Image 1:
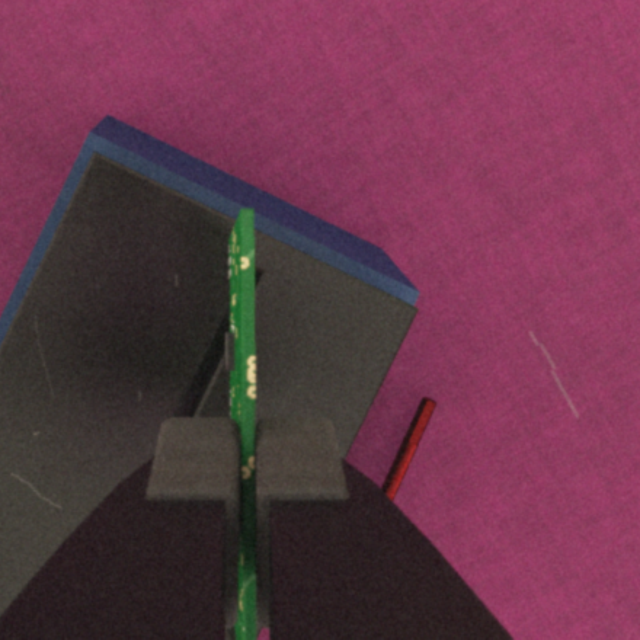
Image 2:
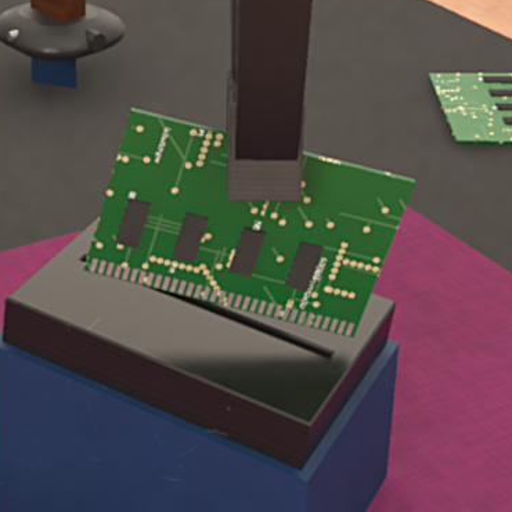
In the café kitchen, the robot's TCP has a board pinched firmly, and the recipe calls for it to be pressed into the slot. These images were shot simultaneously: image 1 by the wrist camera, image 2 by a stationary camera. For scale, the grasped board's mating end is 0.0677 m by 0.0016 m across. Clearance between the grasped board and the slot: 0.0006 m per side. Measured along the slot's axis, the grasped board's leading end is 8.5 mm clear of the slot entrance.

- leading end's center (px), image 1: (235, 452)
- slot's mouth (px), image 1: (164, 458)
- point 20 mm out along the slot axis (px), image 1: (167, 493)
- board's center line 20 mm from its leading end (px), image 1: (240, 466)
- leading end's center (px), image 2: (218, 302)
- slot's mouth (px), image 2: (201, 303)
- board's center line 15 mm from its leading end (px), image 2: (236, 251)
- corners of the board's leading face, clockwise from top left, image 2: (89, 268), (347, 333), (348, 337), (88, 272)
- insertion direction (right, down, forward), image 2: [-0.07, 0.88, 0.47]
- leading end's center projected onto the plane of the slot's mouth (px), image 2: (214, 331)
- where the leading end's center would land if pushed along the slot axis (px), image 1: (231, 439)

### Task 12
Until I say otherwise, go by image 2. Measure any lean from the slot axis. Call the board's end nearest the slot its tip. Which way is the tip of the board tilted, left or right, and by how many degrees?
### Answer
Left, 8.5 degrees

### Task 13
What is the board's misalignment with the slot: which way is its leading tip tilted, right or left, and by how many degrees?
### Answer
Left, 8.5 degrees

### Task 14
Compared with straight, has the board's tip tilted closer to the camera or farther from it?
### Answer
Closer to the camera.

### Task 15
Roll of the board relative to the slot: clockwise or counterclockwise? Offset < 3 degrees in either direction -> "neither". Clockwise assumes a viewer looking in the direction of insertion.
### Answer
counterclockwise

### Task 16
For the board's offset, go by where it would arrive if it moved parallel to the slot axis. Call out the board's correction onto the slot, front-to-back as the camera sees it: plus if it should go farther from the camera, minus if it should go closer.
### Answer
+10.6 mm
